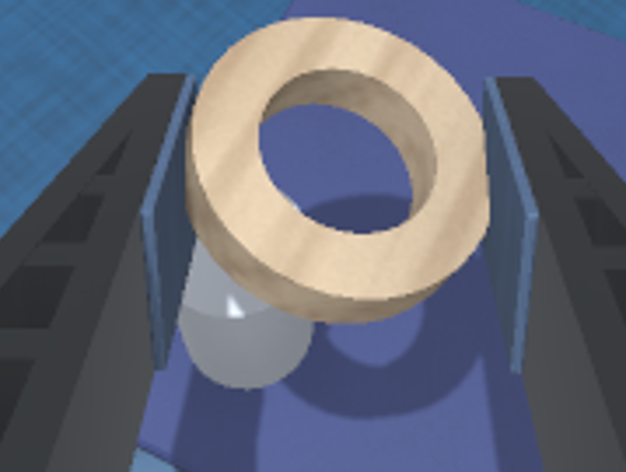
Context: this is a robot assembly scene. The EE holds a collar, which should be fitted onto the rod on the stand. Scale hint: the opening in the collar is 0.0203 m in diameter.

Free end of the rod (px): [232, 244]
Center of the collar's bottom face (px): [328, 180]
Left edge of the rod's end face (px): [155, 253]
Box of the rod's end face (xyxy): [155, 177, 308, 317]
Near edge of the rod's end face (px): [237, 316]
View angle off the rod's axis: 25°
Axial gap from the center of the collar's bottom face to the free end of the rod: 15 mm
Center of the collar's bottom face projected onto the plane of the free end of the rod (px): [329, 237]
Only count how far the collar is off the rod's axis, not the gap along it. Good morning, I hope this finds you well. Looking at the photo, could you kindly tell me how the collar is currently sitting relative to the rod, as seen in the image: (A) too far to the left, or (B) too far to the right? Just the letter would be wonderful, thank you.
B
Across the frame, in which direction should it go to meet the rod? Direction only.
left
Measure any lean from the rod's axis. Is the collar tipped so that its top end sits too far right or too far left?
right
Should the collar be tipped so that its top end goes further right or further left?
left
